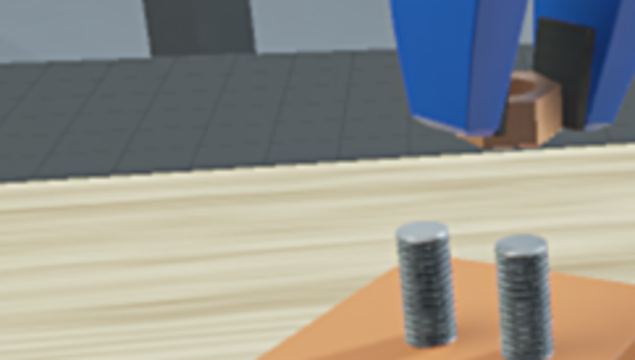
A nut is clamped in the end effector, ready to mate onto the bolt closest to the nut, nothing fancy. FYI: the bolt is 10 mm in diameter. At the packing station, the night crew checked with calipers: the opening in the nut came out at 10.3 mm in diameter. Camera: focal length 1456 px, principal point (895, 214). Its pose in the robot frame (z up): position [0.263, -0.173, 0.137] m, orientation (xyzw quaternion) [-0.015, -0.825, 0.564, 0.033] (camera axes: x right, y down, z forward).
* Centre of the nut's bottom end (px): (509, 132)
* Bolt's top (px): (521, 243)
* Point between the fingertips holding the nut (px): (516, 127)
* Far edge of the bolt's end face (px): (520, 233)
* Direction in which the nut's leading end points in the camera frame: [-0.05, 0.92, 0.40]
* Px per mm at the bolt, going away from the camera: 2.1
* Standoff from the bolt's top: 21.0 mm
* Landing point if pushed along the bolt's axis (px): (515, 241)
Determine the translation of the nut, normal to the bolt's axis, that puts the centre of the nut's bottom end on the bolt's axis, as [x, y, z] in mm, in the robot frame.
[-1.1, 0.6, 0.0]
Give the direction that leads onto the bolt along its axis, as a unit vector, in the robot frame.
[0.00, 0.00, -1.00]
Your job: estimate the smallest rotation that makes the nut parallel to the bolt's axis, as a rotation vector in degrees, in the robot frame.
[2, 1, 0]
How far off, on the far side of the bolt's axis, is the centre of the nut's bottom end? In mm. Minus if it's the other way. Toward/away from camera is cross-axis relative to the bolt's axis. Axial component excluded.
0.8
